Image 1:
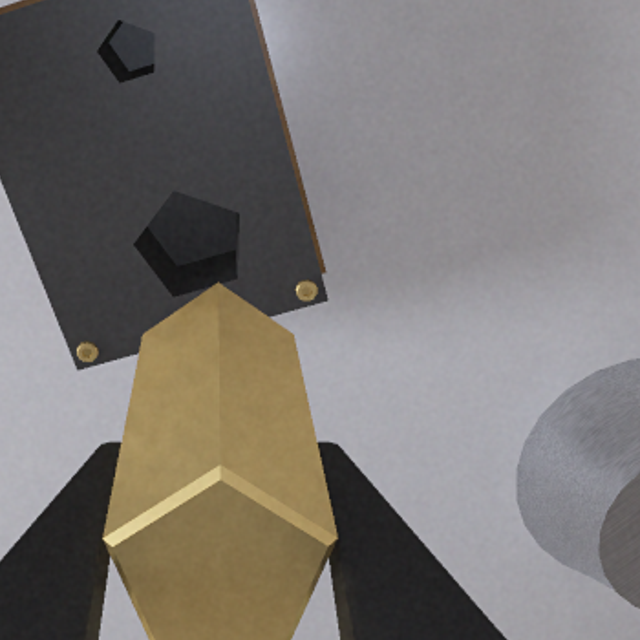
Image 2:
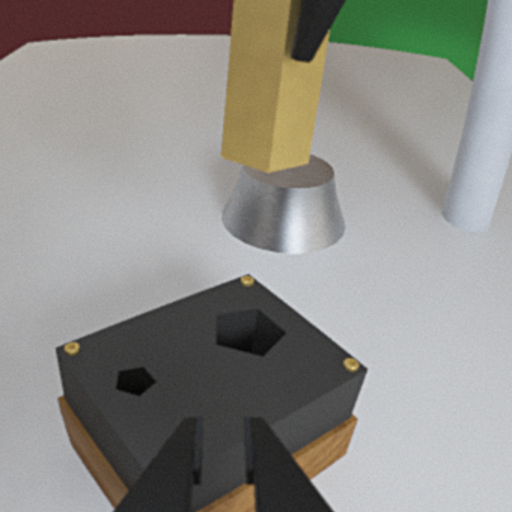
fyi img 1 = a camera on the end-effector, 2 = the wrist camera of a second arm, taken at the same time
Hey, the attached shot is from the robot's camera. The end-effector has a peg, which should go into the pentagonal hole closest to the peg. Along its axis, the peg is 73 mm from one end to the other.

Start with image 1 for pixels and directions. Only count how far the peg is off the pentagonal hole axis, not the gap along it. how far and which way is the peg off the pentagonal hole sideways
7.5 mm right

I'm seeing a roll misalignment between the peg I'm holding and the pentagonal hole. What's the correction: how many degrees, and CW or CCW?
17° CCW

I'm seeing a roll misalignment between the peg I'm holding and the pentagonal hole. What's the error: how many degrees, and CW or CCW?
17° CW
